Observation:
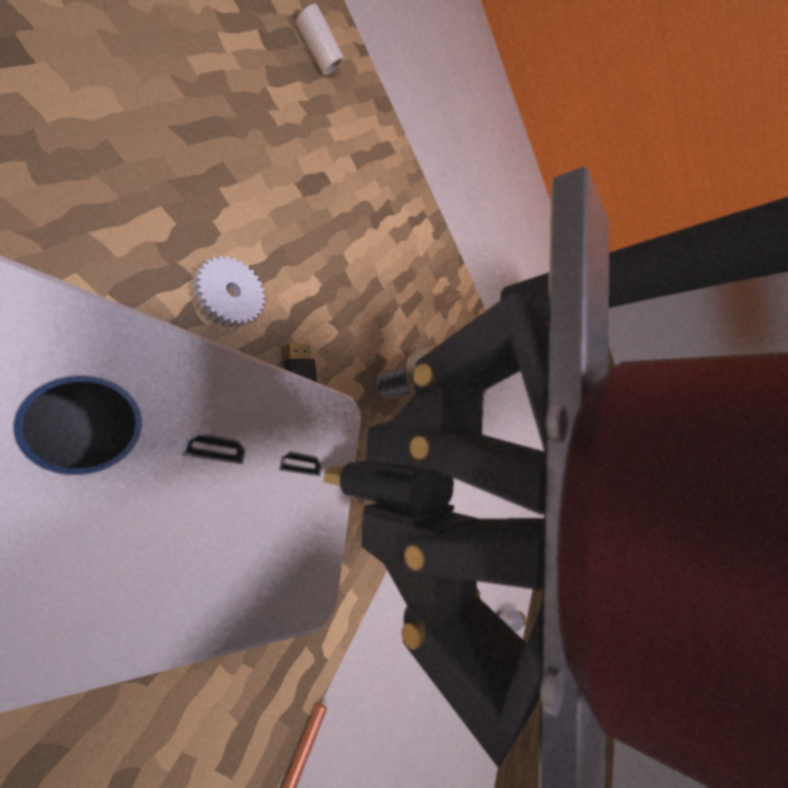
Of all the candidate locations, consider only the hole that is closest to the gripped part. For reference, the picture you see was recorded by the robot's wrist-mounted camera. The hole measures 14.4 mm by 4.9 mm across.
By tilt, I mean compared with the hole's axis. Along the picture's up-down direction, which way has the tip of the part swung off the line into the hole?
Upward

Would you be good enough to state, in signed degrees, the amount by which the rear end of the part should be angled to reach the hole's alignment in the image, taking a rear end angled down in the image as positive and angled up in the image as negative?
-6°

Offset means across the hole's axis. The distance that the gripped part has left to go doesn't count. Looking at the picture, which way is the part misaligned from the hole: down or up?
Down

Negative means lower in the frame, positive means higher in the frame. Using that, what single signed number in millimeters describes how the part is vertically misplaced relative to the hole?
-2.1 mm

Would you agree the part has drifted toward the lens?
No

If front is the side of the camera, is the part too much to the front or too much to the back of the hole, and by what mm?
Too much to the back, 6.2 mm.

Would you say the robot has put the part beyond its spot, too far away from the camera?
Yes

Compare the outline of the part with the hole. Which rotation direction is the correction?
Clockwise

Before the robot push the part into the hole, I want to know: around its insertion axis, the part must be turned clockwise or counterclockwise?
Clockwise

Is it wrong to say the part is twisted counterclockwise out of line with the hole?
No
